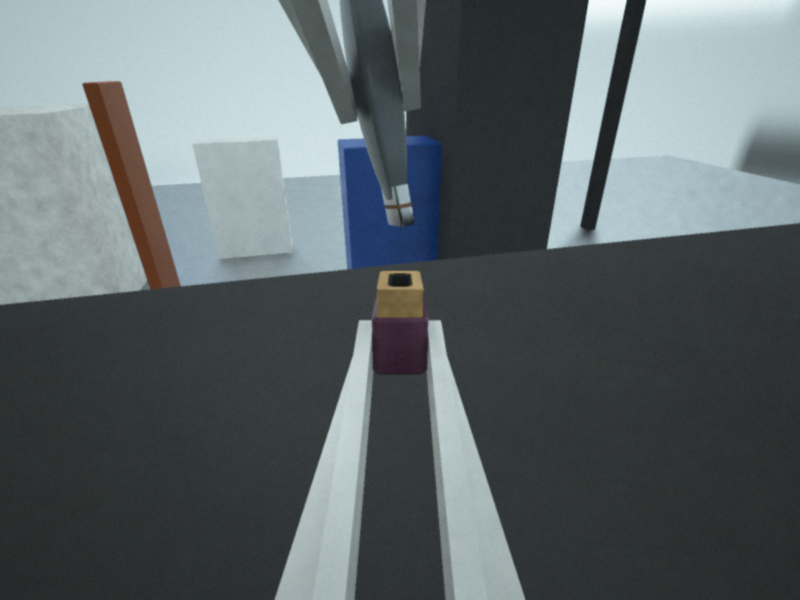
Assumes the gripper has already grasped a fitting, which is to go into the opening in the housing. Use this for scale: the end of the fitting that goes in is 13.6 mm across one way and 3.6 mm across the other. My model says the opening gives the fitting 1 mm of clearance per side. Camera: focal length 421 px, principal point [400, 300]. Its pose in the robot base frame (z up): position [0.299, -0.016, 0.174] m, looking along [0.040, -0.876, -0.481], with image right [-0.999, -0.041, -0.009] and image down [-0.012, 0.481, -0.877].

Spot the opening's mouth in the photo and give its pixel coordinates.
[399, 279]
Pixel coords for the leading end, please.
[400, 224]
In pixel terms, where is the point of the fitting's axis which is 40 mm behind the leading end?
[368, 53]
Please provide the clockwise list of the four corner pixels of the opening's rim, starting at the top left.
[391, 273], [408, 273], [410, 286], [389, 286]
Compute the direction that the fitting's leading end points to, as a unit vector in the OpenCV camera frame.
[0.19, 0.94, 0.27]
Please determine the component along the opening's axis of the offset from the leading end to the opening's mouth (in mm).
16 mm
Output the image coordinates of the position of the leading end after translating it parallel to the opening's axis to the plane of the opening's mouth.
[400, 286]
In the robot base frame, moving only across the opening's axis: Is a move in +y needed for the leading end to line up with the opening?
no
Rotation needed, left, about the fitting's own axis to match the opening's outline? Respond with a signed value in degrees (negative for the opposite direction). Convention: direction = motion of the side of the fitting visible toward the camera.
16
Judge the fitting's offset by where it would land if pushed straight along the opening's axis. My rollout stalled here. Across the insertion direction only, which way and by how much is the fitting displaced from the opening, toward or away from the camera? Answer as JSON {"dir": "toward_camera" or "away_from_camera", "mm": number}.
{"dir": "toward_camera", "mm": 8}
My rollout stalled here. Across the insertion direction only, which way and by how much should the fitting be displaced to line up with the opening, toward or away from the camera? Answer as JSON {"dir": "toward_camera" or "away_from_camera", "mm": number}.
{"dir": "away_from_camera", "mm": 8}
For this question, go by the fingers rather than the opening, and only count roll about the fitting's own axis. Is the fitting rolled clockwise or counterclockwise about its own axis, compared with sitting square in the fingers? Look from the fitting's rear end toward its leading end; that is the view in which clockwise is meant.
counterclockwise
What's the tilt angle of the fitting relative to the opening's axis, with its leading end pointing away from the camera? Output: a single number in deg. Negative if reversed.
0
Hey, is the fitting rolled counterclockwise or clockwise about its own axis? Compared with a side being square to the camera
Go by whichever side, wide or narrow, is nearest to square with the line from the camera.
counterclockwise
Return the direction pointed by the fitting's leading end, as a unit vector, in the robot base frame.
[-0.19, 0.21, -0.96]
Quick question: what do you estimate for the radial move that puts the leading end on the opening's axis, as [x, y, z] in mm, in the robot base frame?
[0.6, -7.4, -1.6]
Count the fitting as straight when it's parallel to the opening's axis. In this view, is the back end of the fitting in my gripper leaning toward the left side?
Yes
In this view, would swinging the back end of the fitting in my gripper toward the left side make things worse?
Yes
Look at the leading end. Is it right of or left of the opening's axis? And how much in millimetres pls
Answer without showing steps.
0 mm
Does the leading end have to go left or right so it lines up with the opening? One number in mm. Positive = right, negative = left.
0
